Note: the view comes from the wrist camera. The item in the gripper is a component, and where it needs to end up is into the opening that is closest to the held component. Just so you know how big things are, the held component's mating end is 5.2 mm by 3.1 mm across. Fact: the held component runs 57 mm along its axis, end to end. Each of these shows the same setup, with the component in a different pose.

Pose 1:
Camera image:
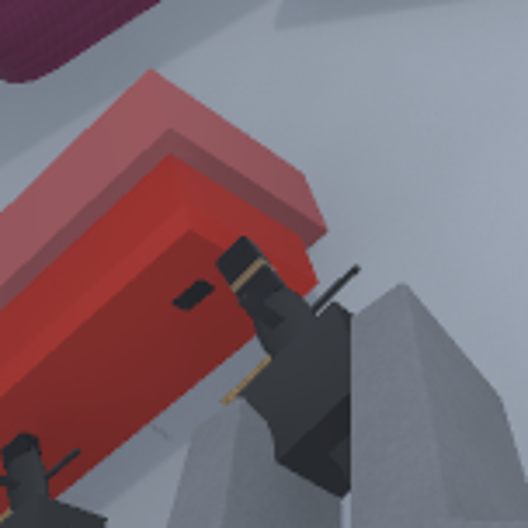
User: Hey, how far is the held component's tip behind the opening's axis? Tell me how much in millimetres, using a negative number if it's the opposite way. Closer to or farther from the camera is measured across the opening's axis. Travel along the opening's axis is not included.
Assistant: -6.1

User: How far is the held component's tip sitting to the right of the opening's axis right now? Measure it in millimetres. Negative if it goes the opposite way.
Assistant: 6.7

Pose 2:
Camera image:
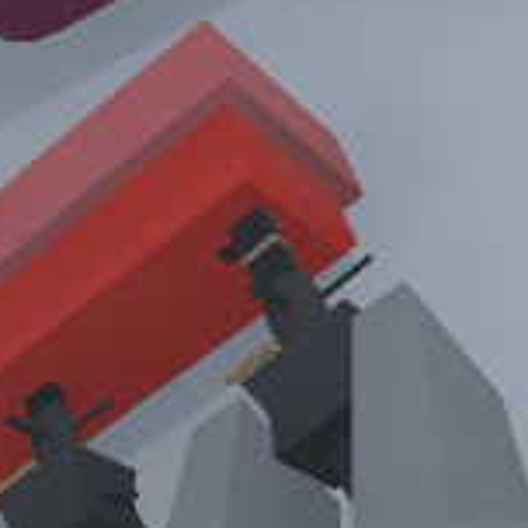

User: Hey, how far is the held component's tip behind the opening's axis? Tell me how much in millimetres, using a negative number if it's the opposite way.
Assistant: -6.8

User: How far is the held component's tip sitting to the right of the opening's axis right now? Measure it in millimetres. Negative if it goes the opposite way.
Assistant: 2.2

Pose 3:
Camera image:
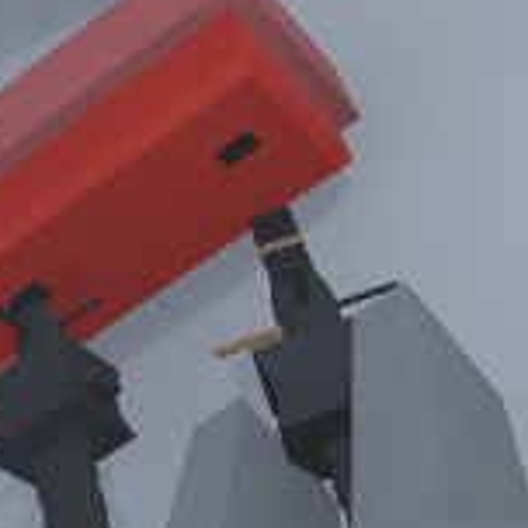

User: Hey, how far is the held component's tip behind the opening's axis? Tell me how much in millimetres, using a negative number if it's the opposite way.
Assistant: 1.7

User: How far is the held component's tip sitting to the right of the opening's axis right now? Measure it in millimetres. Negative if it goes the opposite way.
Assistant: 0.6

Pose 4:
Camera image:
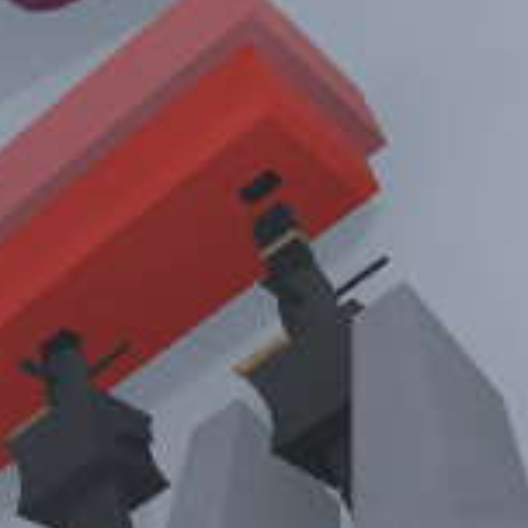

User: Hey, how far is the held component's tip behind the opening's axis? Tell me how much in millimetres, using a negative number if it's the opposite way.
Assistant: 0.0

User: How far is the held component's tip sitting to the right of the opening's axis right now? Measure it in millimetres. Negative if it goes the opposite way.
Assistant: 0.0

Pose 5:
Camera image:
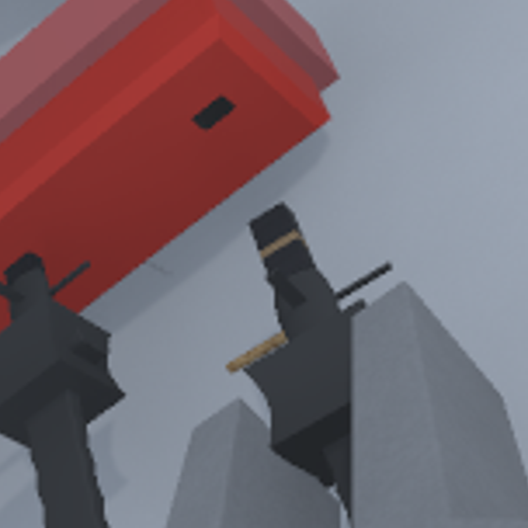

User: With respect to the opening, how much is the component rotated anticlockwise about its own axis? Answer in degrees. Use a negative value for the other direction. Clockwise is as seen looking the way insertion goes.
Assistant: -7

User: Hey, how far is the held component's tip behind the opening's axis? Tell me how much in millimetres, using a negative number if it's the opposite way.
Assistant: 2.7

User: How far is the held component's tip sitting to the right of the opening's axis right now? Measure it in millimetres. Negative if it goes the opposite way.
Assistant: 1.9

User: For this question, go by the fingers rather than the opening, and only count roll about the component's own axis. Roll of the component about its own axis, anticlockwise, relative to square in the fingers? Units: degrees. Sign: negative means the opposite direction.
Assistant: -7

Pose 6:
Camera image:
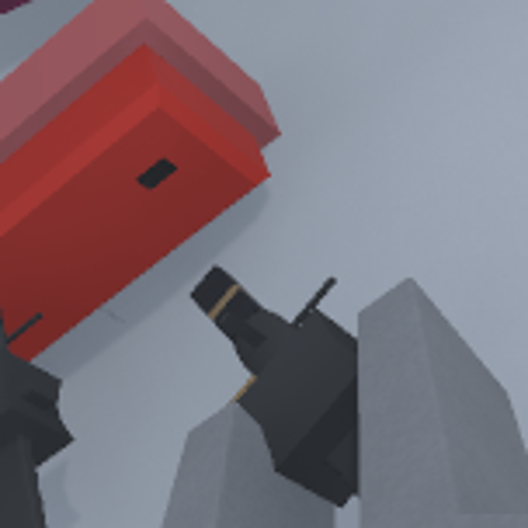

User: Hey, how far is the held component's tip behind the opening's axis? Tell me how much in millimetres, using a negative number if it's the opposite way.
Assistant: -2.5

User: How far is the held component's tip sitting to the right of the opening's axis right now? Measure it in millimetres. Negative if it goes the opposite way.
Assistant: 2.1

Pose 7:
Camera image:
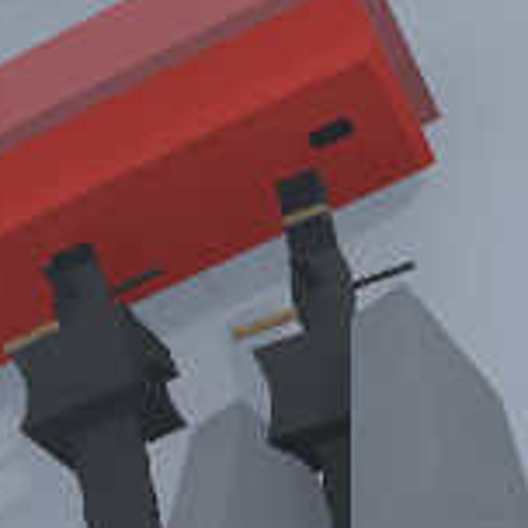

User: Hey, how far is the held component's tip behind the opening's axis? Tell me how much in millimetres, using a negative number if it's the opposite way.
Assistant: 2.1

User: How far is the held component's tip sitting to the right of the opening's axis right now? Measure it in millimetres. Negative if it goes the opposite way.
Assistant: -5.4

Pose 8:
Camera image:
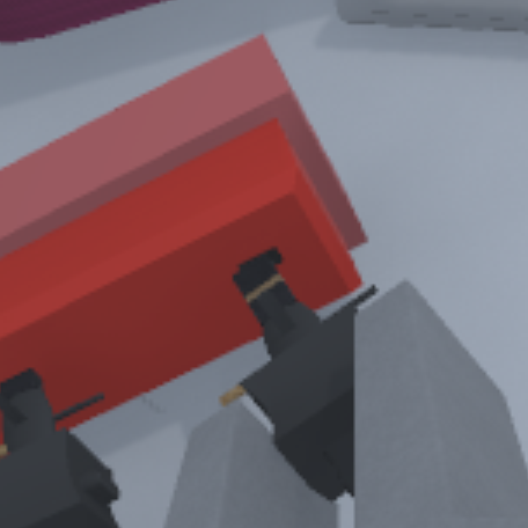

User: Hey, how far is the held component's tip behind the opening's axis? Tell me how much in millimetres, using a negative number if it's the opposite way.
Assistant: 0.2

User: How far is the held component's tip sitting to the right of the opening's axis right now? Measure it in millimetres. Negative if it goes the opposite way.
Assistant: -1.3
